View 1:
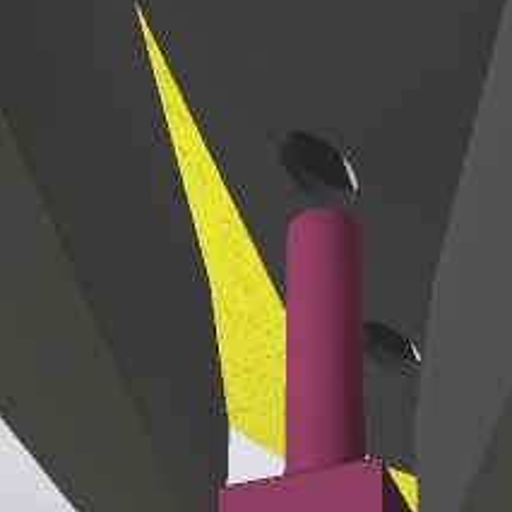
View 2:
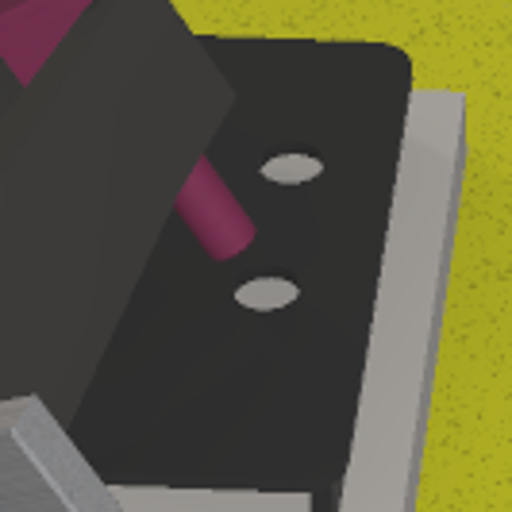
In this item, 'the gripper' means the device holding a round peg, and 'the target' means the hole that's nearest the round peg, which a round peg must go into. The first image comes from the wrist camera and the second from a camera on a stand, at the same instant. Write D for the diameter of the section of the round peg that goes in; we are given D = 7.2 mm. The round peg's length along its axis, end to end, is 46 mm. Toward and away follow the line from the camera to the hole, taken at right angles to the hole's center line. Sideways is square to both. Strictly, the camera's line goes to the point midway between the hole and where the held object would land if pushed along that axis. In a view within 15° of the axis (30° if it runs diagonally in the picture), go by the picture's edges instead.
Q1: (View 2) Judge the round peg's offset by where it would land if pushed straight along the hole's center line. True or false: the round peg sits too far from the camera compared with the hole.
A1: True
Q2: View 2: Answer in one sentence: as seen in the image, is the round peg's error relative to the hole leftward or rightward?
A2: Its error is leftward.
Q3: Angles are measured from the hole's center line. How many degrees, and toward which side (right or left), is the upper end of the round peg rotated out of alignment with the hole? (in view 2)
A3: 28.6° to the left
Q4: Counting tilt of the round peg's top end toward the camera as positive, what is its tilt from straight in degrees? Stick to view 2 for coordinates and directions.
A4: -12.1°
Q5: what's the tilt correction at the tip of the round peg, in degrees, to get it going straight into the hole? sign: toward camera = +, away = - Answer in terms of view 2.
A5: -12.1°
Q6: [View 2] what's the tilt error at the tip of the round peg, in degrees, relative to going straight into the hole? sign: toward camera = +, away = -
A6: +12.1°
